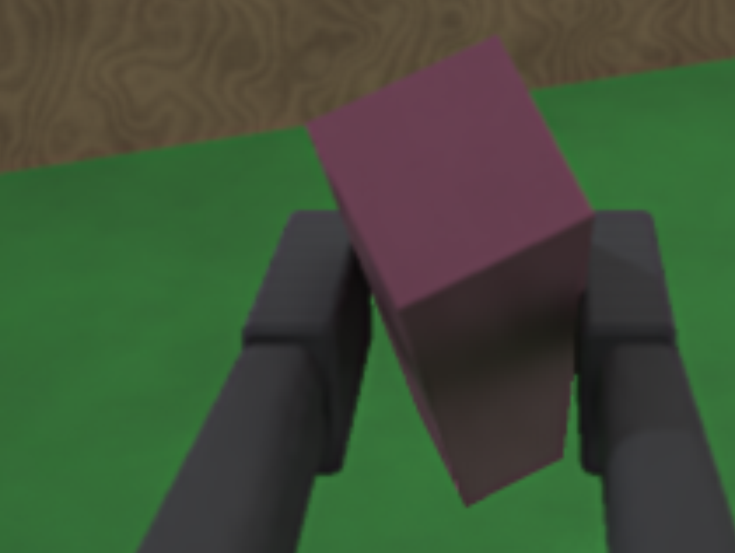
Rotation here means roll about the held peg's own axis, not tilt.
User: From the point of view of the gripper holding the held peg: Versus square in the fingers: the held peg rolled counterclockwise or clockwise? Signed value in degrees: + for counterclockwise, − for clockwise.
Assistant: +27
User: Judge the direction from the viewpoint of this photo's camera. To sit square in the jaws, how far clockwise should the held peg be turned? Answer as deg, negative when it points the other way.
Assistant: +27
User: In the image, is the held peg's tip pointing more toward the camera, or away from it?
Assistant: Away
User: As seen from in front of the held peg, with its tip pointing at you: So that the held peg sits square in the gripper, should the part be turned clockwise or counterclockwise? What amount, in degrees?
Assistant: Counterclockwise, 27°
